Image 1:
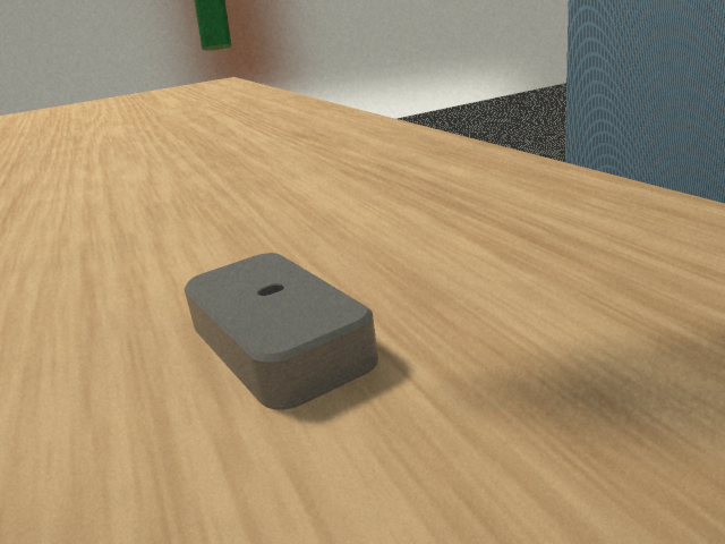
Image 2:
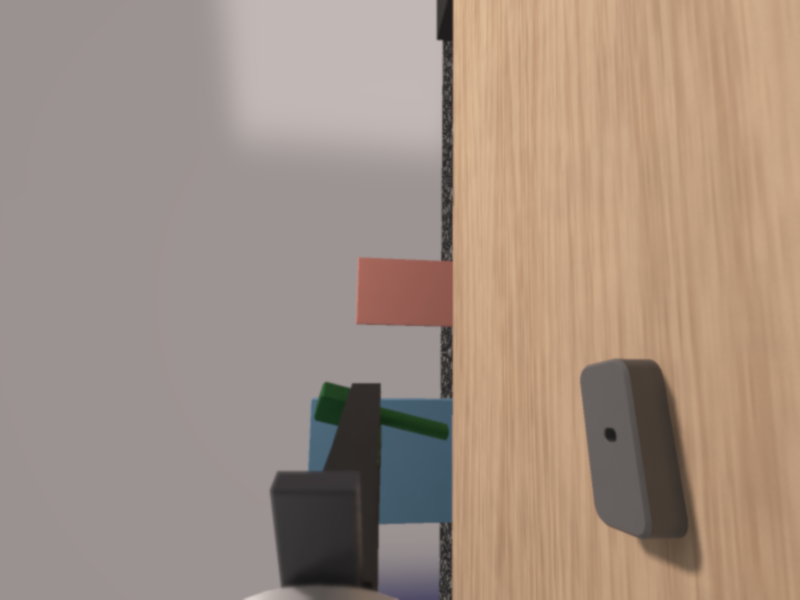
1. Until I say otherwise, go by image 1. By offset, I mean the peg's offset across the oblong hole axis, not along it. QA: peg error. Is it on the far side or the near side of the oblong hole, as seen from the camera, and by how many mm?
Far side, 1.3 mm

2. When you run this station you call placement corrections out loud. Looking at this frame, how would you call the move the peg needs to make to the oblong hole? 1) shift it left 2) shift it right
2

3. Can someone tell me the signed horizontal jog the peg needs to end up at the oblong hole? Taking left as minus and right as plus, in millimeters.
+1.7 mm

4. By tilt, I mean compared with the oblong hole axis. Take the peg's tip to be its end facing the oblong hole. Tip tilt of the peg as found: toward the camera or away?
As found, the tip is tilted 15° toward the camera.

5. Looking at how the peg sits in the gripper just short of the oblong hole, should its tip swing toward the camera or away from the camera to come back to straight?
Its tip should swing 15° away from the camera.

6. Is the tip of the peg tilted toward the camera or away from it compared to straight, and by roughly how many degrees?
Toward the camera, 15°

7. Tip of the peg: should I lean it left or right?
Right.
